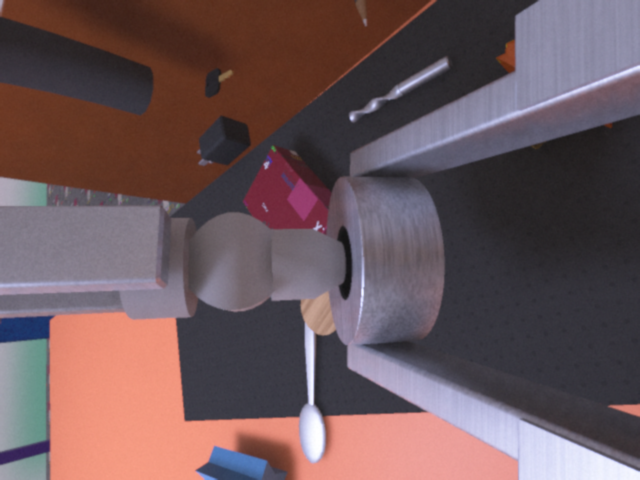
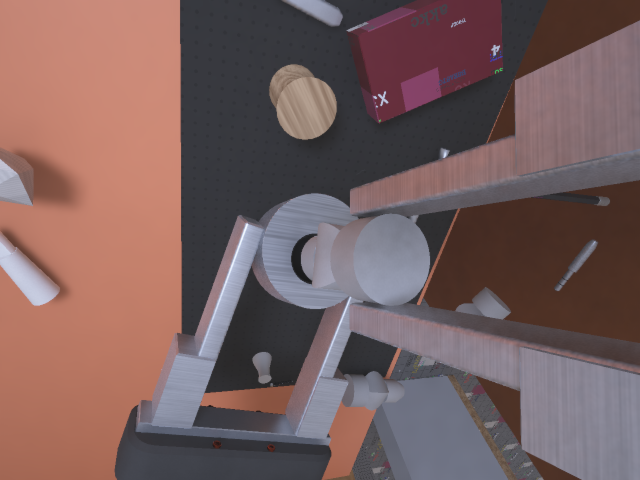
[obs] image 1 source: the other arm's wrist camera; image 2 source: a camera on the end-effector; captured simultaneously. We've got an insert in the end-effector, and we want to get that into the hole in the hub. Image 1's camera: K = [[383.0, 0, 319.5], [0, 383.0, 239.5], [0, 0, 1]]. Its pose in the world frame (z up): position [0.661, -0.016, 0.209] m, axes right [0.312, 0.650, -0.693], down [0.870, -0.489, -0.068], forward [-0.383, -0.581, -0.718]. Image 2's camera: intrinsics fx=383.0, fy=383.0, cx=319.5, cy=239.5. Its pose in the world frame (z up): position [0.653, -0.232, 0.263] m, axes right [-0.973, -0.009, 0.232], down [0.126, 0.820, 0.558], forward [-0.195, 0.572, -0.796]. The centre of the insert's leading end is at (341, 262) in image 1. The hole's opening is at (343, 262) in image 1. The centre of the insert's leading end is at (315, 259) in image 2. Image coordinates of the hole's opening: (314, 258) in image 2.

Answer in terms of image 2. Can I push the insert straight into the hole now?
Yes. It's lined up and straight, so slide it straight in.
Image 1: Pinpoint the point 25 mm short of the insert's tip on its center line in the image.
(275, 264)
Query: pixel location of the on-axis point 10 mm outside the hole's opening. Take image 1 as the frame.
(317, 263)
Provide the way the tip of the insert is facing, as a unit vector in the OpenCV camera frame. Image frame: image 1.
[0.99, -0.02, 0.16]
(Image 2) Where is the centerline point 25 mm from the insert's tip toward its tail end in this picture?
(335, 259)
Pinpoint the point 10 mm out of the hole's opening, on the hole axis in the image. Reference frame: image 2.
(322, 258)
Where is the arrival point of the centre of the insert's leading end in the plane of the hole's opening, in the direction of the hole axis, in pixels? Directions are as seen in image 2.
(314, 259)
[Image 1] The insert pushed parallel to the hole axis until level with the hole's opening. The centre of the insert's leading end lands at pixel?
(343, 262)
